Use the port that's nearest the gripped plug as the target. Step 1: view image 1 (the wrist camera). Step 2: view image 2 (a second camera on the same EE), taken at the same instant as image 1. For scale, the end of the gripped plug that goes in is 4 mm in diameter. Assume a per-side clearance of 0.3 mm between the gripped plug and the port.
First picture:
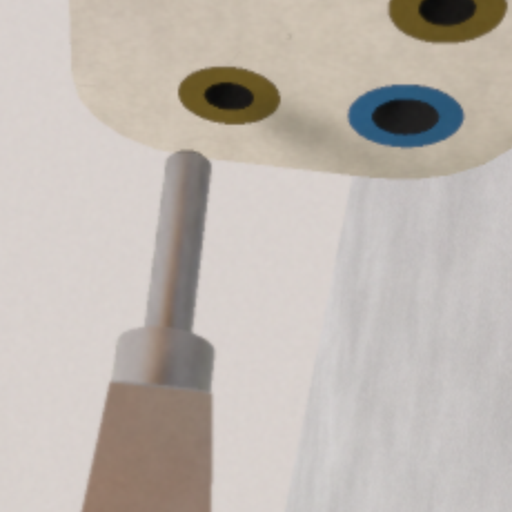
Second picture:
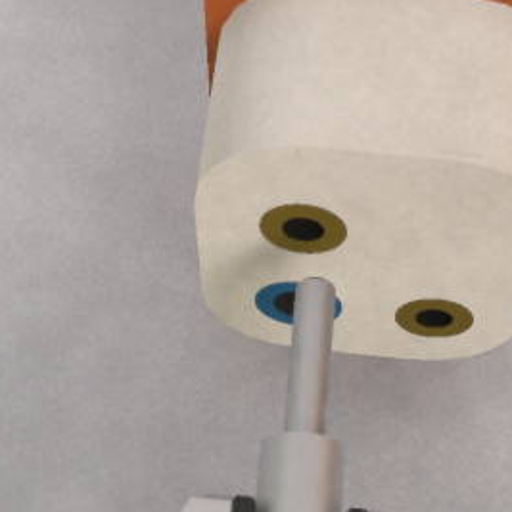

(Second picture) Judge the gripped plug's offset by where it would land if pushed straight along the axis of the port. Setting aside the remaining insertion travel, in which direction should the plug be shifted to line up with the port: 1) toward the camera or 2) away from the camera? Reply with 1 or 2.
2
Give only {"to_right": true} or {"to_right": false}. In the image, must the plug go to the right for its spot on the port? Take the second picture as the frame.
{"to_right": false}
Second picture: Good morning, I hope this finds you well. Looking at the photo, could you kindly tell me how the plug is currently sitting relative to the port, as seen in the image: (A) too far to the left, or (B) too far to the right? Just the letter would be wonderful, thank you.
B
